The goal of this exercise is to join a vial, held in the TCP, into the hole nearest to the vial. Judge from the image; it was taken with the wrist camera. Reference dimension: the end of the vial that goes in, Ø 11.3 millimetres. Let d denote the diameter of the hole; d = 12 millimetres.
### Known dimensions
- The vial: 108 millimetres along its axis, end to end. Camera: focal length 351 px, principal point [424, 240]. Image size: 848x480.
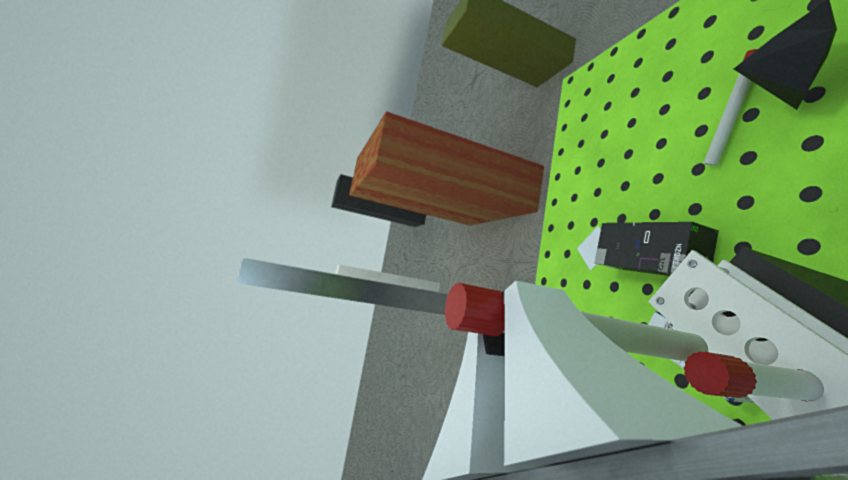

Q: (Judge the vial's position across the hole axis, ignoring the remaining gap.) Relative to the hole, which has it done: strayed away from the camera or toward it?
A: away

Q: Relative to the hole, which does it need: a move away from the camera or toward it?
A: toward

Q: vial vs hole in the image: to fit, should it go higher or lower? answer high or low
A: high

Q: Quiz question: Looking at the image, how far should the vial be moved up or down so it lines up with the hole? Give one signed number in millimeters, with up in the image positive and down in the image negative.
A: +3 mm
